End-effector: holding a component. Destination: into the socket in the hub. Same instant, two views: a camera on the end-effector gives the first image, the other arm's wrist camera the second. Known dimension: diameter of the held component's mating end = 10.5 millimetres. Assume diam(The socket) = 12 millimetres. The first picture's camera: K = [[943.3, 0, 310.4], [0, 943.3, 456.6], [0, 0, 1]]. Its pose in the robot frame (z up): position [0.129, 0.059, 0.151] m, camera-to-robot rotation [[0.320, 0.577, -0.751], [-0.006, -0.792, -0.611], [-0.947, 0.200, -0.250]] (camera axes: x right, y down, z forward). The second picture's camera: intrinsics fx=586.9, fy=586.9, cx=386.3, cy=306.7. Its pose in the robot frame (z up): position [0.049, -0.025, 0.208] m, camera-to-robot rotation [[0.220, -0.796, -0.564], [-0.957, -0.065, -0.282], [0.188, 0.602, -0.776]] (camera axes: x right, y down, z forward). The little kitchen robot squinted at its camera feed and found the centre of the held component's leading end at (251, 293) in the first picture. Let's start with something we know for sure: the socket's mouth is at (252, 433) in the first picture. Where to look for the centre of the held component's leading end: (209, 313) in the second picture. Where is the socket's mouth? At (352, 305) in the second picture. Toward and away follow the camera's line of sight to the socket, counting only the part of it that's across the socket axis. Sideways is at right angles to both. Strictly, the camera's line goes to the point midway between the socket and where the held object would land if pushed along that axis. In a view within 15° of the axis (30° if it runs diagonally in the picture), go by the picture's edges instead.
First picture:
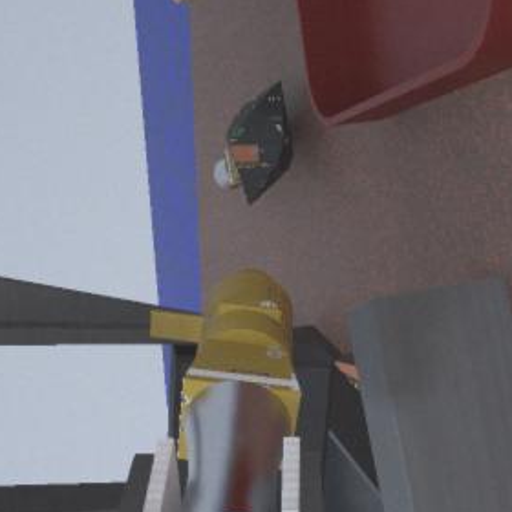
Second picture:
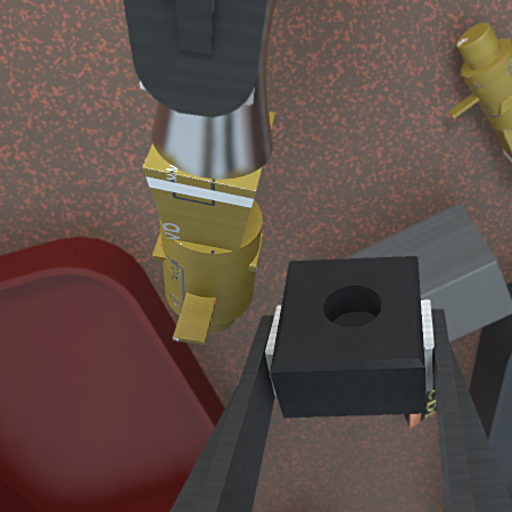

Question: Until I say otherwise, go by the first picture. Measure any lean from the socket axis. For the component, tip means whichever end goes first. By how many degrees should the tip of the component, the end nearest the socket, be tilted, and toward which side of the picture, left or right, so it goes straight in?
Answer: 17° to the left

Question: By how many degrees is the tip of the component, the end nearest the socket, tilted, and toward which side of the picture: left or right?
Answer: 17° to the right

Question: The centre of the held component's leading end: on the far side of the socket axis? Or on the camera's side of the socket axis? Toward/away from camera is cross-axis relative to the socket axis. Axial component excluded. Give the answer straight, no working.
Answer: Camera's side

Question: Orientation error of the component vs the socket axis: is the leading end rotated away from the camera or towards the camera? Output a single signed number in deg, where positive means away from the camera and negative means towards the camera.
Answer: -10

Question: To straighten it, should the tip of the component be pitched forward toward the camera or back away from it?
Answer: The tip should be pitched back away from the camera.
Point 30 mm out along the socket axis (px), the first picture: (276, 488)
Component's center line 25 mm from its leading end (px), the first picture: (244, 361)
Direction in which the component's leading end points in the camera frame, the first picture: [-0.01, -0.60, 0.80]
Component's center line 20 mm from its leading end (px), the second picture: (211, 248)
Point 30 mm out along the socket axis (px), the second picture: (336, 178)
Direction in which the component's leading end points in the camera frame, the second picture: [-0.25, 0.57, 0.79]
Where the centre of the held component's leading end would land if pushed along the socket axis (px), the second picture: (212, 319)
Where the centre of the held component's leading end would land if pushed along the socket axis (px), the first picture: (249, 291)

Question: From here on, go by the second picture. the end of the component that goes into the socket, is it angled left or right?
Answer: left

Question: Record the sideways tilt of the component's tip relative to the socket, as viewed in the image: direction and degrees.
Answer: Left, 14°
